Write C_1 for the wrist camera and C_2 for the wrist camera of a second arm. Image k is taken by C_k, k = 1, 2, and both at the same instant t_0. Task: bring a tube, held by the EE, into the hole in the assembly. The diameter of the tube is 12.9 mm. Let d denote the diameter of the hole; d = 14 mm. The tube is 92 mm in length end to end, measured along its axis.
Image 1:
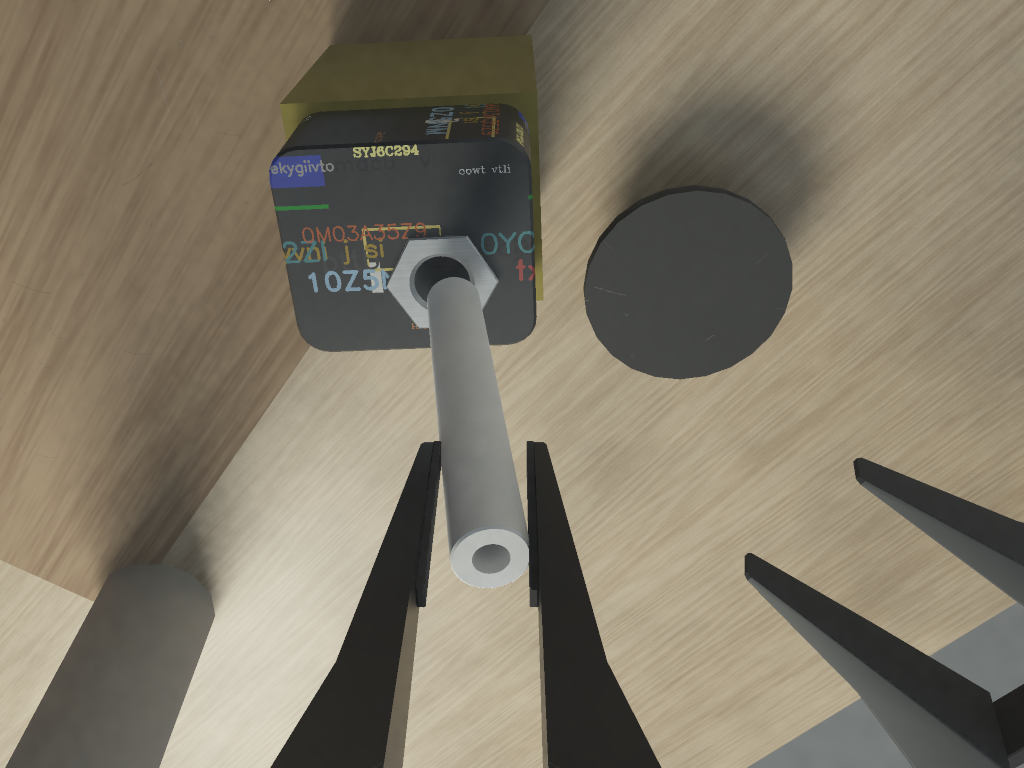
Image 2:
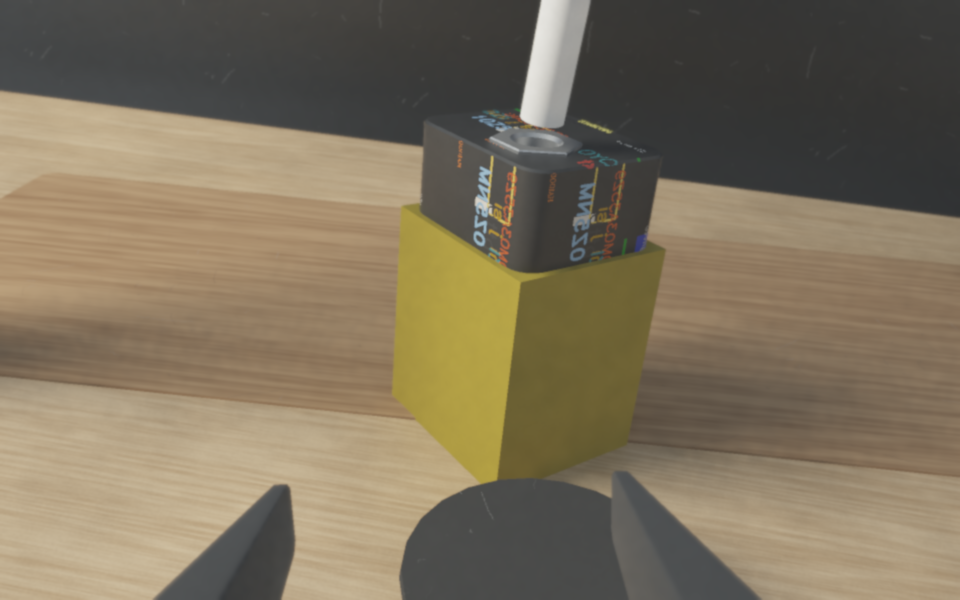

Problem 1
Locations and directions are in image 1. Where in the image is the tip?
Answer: (453, 301)
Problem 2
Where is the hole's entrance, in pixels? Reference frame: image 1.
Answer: (442, 284)
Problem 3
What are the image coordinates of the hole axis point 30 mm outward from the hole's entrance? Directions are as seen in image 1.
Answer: (433, 342)
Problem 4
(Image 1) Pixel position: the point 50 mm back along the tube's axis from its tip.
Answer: (469, 412)
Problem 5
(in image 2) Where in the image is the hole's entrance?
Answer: (536, 139)
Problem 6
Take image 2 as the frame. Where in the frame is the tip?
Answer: (542, 119)
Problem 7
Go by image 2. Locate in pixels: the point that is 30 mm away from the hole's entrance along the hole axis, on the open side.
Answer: (548, 36)
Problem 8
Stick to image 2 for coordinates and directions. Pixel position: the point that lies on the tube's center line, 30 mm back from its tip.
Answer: (563, 15)
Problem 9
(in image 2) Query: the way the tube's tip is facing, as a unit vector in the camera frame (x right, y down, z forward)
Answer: [-0.15, 0.84, 0.52]
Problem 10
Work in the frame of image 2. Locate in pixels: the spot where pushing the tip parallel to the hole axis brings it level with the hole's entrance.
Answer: (539, 143)
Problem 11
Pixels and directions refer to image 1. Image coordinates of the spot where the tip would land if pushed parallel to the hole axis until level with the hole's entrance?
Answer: (455, 288)
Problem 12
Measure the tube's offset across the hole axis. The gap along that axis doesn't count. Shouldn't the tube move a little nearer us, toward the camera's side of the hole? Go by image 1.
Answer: Yes
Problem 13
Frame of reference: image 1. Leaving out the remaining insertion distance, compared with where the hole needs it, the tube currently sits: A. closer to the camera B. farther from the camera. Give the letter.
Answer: B
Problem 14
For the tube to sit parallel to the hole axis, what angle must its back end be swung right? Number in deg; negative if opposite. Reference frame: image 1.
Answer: -6.7
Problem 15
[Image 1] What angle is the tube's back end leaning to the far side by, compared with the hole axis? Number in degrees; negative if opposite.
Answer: -1.4
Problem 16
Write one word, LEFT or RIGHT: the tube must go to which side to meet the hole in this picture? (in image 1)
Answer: LEFT
